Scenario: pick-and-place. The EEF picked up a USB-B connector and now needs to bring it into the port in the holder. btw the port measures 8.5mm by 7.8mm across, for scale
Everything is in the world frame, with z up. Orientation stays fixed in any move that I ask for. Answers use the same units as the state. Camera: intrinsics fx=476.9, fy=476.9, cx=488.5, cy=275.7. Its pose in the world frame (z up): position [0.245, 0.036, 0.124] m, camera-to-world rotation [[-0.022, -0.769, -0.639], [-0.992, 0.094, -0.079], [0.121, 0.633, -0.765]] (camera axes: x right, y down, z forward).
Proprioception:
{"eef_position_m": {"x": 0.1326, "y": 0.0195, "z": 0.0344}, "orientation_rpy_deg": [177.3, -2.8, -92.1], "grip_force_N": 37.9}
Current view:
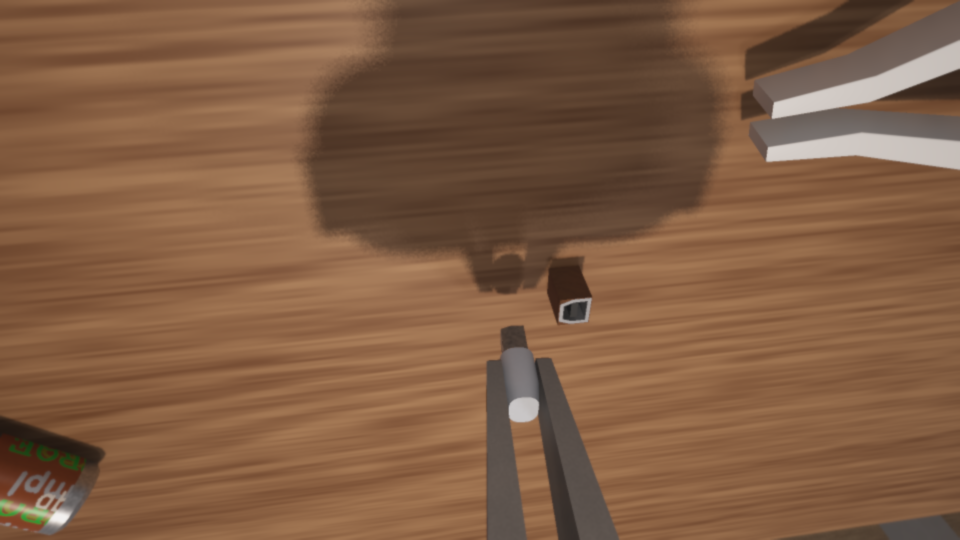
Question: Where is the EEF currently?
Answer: {"x": 0.1326, "y": 0.0195, "z": 0.0344}
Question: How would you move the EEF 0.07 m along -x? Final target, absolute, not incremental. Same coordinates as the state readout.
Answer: {"x": 0.0626, "y": 0.0195, "z": 0.0344}
